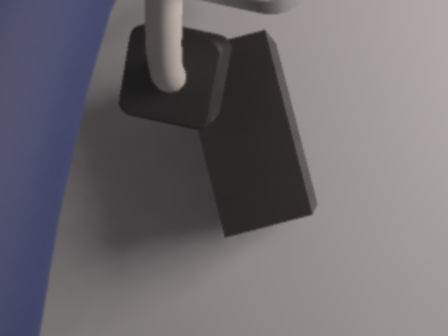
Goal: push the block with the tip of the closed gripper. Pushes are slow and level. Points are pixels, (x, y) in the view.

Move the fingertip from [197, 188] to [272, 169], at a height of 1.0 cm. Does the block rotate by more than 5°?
Yes

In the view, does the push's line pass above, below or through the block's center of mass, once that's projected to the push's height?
Below it

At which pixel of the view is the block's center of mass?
[252, 133]

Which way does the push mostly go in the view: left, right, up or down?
right
